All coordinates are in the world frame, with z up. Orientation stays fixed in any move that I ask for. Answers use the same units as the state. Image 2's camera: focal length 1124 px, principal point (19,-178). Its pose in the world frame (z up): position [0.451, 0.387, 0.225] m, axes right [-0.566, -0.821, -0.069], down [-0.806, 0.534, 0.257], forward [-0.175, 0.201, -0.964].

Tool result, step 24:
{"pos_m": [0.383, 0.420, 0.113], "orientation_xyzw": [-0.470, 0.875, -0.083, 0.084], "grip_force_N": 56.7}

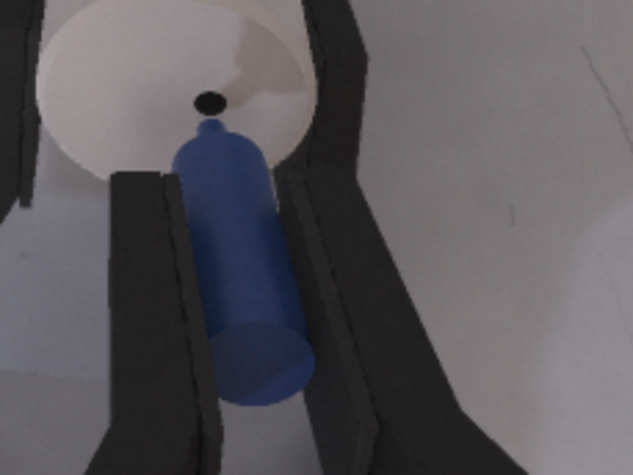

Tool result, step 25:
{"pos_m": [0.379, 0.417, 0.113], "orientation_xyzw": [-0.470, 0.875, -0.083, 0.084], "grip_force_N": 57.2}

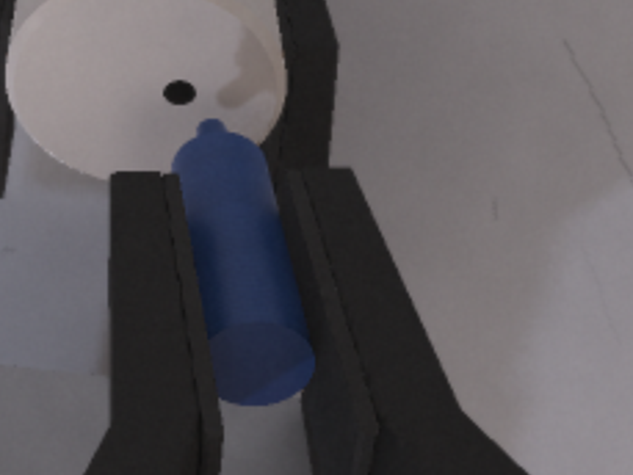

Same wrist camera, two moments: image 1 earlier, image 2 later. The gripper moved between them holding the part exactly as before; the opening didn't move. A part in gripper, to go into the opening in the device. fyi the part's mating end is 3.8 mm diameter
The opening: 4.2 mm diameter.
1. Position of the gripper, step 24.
[0.383, 0.420, 0.113]

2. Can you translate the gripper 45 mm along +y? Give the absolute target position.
[0.379, 0.462, 0.113]
